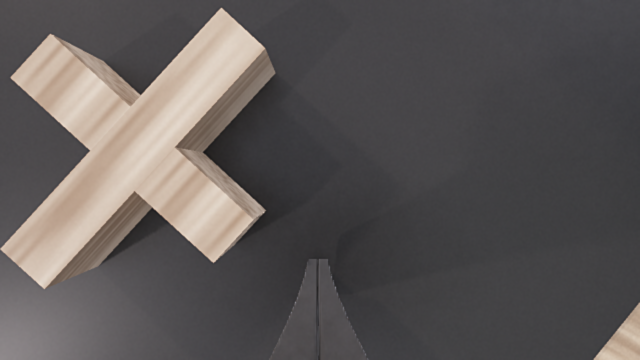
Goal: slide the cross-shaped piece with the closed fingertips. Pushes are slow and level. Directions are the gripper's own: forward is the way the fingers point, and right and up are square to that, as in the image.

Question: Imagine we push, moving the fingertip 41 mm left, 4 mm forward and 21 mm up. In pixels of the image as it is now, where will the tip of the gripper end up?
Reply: (181, 216)

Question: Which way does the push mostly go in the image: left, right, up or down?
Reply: left

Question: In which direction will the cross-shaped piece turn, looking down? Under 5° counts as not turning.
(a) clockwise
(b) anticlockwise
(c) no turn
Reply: a

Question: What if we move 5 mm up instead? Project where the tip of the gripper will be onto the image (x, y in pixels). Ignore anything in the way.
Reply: (317, 270)
